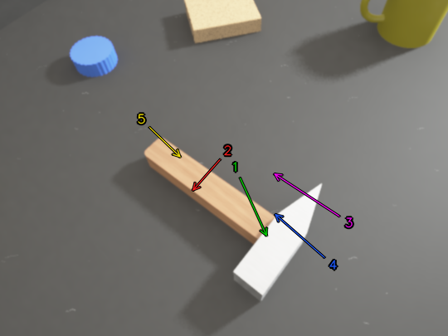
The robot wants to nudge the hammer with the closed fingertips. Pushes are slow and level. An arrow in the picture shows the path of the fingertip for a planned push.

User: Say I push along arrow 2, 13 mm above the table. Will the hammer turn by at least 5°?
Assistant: Yes.
